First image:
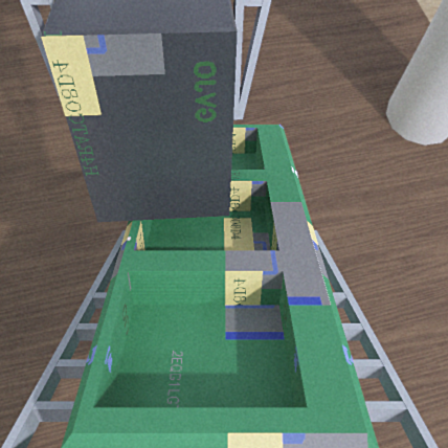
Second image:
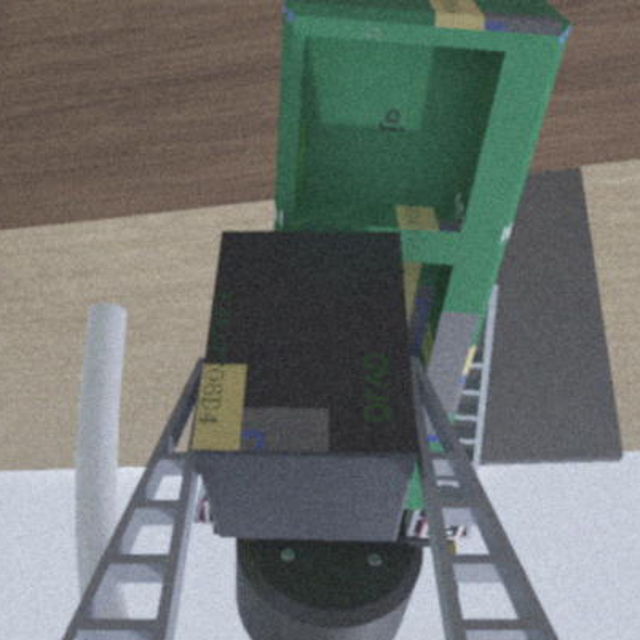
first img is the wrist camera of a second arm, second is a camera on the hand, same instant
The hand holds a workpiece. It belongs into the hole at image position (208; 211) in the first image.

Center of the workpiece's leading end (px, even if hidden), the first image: (164, 176)
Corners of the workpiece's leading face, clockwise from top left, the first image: (110, 141), (217, 137), (227, 215), (100, 222)
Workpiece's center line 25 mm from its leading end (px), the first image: (156, 109)
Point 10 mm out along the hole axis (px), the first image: (207, 183)
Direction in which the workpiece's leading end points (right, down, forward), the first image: [-0.01, 0.62, 0.78]
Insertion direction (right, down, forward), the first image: [0.00, 0.80, 0.60]
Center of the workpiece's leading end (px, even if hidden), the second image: (311, 289)
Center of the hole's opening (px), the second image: (362, 325)
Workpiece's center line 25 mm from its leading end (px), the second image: (309, 373)
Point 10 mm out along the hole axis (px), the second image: (364, 349)
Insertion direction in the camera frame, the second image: [0.02, -0.65, 0.76]
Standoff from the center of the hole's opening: 5.3 mm
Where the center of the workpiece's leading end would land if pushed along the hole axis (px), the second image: (311, 278)
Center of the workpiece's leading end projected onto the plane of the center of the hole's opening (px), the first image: (165, 190)
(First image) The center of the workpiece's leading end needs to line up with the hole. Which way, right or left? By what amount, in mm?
13.1 mm right
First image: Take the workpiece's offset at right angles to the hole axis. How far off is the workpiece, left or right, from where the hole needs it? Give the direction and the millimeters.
13.1 mm left
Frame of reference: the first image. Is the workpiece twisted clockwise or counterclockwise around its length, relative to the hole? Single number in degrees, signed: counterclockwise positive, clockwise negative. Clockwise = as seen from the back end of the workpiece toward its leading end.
4
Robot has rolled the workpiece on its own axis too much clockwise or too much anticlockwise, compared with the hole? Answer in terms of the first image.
anticlockwise
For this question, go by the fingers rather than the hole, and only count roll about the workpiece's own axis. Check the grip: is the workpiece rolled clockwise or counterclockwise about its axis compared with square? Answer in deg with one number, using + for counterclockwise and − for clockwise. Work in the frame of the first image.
0
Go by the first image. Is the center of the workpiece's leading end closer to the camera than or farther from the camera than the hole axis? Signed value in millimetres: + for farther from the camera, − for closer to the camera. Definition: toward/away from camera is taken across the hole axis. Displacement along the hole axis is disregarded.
14.6
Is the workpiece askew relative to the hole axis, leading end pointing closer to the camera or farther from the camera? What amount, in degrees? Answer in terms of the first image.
15 degrees farther
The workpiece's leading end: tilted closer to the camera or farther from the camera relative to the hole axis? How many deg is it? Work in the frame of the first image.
15 degrees farther
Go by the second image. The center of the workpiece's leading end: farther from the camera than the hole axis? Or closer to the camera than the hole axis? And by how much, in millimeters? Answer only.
15.1 mm closer
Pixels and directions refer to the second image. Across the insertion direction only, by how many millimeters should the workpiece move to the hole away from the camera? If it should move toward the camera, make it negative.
+15.1 mm
